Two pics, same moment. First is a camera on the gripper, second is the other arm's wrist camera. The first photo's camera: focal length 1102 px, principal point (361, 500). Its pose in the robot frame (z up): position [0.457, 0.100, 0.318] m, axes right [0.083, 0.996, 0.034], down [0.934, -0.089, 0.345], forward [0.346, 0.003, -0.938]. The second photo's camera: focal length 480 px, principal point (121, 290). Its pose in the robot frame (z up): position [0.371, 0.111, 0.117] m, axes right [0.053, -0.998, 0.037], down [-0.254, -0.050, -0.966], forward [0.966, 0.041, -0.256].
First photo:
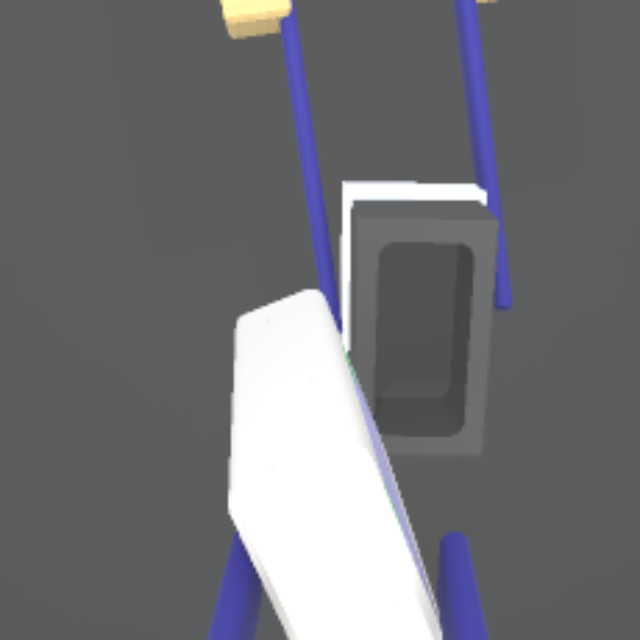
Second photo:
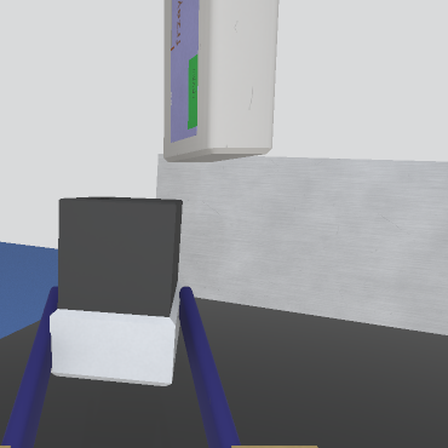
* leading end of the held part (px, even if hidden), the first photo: (313, 392)
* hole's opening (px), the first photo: (422, 342)
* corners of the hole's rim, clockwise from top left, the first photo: (378, 241), (475, 243), (463, 436), (372, 435)
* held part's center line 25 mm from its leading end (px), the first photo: (321, 437)
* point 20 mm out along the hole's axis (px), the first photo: (432, 372)
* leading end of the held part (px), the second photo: (211, 158)
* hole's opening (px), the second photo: (130, 199)
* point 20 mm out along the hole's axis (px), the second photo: (133, 121)
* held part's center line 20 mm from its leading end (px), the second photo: (213, 80)
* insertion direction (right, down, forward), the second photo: [-0.04, 0.98, 0.21]
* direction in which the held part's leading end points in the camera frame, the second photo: [0.02, 0.98, 0.20]
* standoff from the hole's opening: 11.7 mm
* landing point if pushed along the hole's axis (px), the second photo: (208, 201)
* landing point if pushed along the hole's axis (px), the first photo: (313, 374)
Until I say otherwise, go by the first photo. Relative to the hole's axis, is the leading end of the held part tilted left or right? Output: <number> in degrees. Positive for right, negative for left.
-3
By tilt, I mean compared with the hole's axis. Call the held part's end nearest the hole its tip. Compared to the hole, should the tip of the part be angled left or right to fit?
Right.
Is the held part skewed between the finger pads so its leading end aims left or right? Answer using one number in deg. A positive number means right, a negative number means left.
-5
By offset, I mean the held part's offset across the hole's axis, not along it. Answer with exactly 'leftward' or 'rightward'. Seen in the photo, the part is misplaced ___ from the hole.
leftward
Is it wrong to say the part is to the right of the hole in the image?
Yes
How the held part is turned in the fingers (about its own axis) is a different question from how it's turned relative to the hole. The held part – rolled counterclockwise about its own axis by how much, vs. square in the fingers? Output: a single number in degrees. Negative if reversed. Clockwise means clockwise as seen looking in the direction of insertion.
+22
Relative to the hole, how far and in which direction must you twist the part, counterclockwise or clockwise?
Twist it 22° clockwise.
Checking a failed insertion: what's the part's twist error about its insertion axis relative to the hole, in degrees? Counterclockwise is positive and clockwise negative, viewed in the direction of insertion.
22°
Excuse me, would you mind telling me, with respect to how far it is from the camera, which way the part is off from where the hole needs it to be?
Too far from the camera
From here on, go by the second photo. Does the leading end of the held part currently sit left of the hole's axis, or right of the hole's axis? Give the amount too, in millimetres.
21.4 mm right
